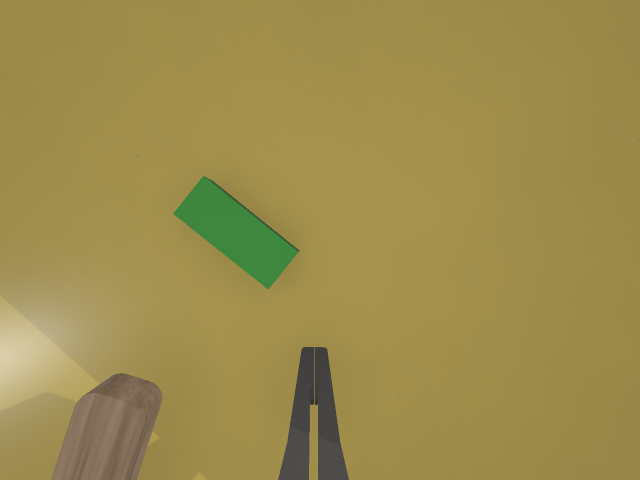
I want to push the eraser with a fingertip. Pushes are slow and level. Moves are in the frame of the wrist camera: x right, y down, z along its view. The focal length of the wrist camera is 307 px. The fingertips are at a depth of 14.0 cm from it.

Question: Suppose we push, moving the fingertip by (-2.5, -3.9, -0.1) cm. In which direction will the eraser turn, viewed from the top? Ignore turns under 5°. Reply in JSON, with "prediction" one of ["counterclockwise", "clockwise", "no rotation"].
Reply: {"prediction": "no rotation"}
